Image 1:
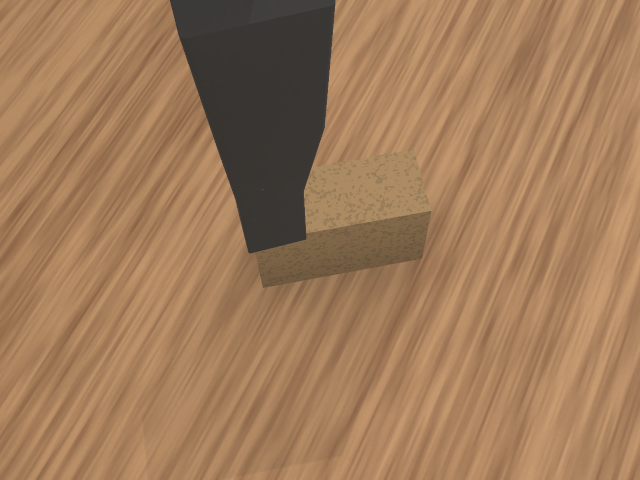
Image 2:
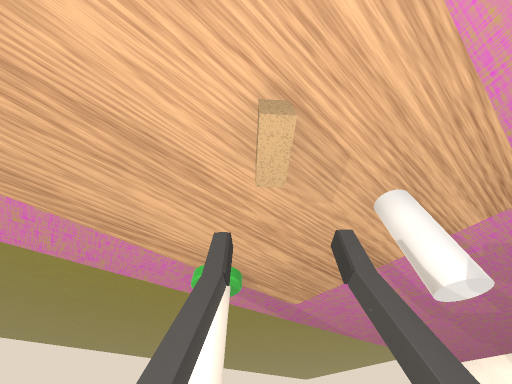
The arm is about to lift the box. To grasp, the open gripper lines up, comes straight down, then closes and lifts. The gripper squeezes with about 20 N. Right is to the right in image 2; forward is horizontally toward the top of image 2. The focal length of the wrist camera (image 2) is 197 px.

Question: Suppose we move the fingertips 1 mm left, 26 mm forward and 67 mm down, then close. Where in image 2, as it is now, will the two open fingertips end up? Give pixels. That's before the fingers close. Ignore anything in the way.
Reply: (235, 156) and (314, 154)

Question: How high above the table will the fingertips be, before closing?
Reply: 35 mm

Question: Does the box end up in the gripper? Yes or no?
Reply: Yes
